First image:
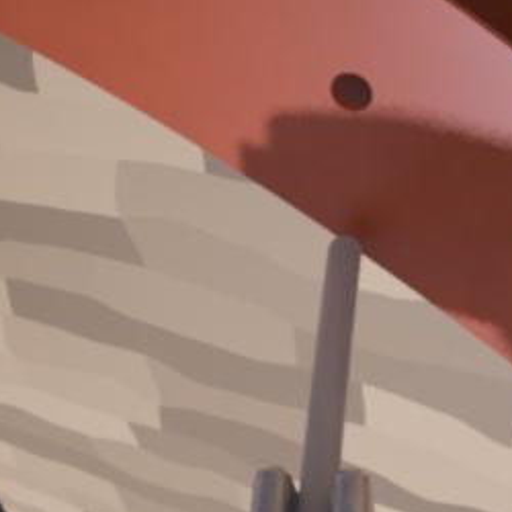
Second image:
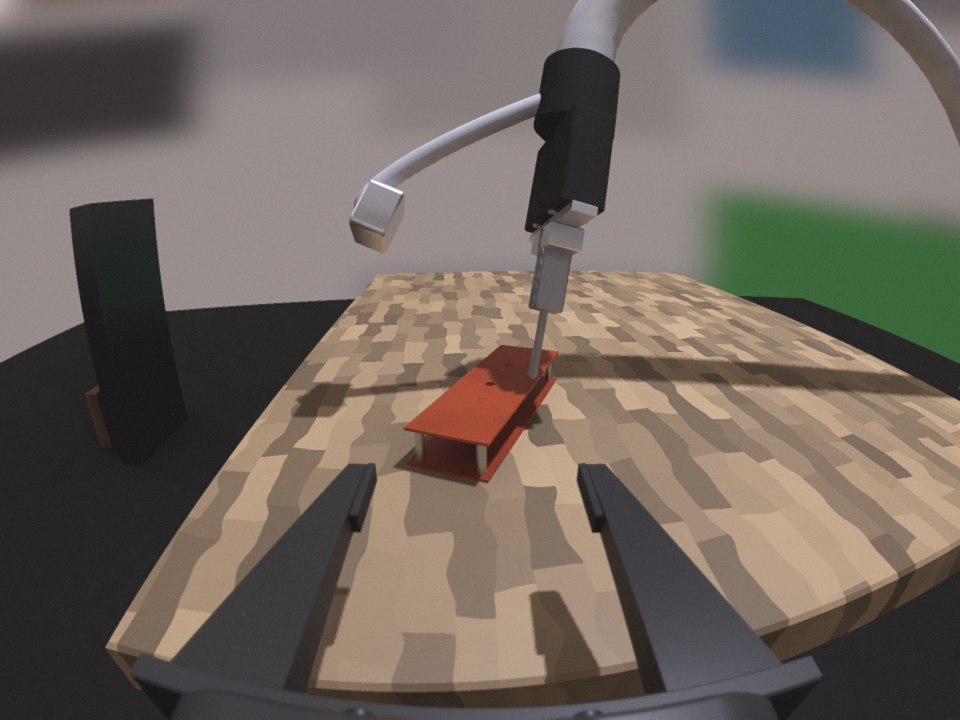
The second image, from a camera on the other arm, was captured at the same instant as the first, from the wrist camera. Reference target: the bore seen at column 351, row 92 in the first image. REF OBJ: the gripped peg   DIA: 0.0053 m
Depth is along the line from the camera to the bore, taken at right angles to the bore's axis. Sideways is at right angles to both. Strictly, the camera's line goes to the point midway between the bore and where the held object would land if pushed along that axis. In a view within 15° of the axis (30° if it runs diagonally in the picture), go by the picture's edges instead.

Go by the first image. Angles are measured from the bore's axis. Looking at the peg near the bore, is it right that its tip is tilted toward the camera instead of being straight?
Yes
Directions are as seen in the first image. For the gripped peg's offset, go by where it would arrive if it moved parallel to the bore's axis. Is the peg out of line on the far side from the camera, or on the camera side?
On the far side from the camera, 22 mm.
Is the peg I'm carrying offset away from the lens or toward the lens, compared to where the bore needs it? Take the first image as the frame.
It's offset away from the lens.
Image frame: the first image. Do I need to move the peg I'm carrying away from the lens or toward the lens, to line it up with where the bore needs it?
I need to move it toward the lens.
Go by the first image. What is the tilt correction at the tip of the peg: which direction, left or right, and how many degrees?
Right, 21°
